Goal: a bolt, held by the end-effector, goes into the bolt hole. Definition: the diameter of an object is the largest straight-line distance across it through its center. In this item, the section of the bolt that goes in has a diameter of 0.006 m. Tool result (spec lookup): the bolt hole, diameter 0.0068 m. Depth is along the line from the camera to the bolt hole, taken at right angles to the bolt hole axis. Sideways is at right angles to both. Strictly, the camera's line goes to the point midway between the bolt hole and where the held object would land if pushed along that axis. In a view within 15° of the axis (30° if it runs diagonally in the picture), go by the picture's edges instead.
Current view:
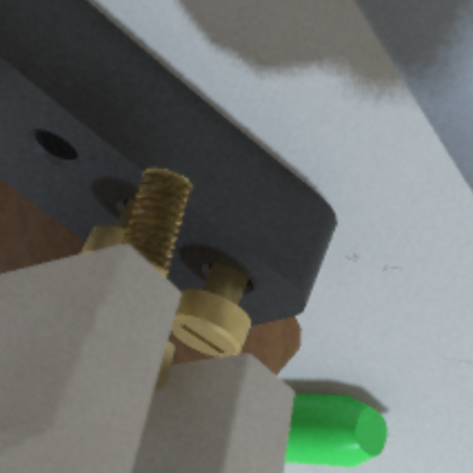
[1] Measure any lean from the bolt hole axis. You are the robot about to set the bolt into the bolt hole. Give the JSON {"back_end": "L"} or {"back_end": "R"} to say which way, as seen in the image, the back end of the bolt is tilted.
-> {"back_end": "R"}

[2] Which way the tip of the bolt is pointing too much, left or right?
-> It points too much to the left.

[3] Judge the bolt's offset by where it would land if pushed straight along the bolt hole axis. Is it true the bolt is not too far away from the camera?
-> Yes

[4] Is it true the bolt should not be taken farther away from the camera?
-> No

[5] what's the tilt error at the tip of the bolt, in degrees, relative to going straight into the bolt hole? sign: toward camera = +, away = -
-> +10°

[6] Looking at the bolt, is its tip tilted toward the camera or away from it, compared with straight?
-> toward

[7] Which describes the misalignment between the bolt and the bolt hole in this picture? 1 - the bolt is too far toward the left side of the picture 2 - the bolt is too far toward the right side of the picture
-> 2
